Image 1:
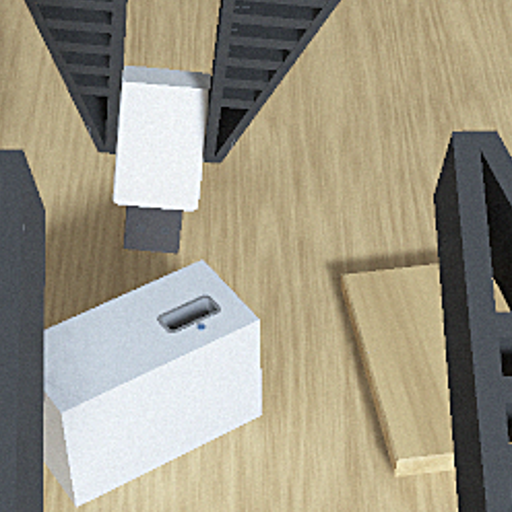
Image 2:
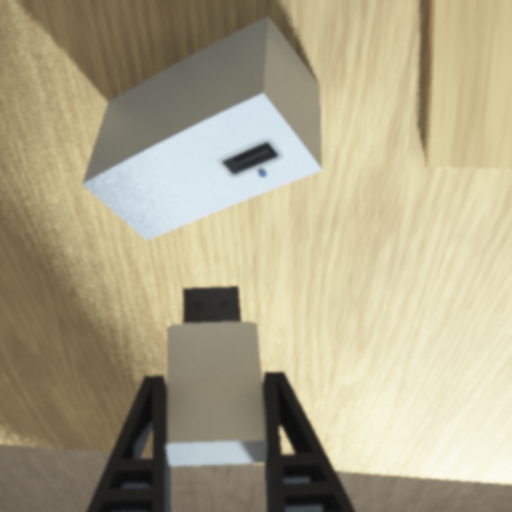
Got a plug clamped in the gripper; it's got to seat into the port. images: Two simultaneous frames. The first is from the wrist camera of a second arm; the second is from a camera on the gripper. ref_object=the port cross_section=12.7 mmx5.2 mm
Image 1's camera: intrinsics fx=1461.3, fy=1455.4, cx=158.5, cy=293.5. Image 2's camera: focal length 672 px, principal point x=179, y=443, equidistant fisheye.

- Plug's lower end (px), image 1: x=151, y=246
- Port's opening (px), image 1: x=189, y=314
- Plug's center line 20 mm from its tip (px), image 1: x=158, y=166
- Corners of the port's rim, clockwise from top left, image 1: x=160, y=318, x=206, y=297, x=217, y=309, x=171, y=331
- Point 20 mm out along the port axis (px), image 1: x=185, y=251
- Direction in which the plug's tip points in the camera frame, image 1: [-0.08, 0.82, 0.57]
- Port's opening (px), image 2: x=250, y=158
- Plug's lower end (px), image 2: x=211, y=293
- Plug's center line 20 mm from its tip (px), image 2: x=213, y=364
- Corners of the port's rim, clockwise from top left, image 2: x=220, y=161, x=267, y=141, x=279, y=156, x=233, y=175
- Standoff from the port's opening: 31.6 mm
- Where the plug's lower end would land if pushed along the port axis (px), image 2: x=223, y=190
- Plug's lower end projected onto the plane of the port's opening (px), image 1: x=160, y=347
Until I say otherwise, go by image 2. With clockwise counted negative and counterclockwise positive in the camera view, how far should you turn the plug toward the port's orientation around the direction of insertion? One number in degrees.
+33.3°
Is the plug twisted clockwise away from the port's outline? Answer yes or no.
Yes
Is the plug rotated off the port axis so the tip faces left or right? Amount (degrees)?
6.7 deg left
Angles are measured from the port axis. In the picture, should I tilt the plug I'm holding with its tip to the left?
No
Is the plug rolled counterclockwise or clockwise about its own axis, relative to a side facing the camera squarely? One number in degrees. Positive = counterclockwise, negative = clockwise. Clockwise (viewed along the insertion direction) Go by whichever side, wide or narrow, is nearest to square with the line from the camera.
0.0
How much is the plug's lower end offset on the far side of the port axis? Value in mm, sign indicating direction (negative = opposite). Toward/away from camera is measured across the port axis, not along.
11.5
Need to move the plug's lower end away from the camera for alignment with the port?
No
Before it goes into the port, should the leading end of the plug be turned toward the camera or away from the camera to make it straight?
toward
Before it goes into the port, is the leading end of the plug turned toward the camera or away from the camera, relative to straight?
away
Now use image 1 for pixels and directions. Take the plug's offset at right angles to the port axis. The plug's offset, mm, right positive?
-7.3 mm
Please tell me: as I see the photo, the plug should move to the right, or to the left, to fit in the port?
To the right
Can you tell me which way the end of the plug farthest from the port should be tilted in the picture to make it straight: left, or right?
Left
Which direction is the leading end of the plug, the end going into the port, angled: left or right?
left
